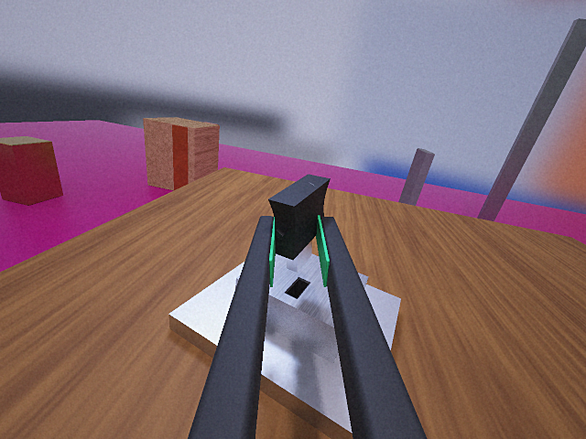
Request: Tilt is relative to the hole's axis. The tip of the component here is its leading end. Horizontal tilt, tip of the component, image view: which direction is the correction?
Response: Left
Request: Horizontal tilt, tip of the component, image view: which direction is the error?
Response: Right
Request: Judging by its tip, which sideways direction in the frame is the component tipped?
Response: Right
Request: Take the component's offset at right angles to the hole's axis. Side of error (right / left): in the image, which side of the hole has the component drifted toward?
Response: Left
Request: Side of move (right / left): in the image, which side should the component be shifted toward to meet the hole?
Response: Right
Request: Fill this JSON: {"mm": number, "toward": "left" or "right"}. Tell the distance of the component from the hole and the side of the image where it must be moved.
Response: {"mm": 2.0, "toward": "right"}
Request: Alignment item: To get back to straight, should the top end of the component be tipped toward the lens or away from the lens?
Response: The top end should be tipped 7° away from the lens.
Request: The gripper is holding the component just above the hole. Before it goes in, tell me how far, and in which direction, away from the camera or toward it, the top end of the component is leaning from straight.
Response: 7 degrees, toward the camera
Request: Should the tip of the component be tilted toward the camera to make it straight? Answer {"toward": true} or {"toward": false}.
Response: {"toward": true}
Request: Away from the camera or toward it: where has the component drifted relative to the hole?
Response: Toward it
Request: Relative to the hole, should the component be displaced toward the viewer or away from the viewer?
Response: Away from the viewer
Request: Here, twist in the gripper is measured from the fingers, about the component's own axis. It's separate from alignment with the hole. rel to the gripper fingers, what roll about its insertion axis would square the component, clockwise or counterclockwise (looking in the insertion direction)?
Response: counterclockwise
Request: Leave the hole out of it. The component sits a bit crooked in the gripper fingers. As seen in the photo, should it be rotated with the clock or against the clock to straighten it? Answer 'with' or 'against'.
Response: against
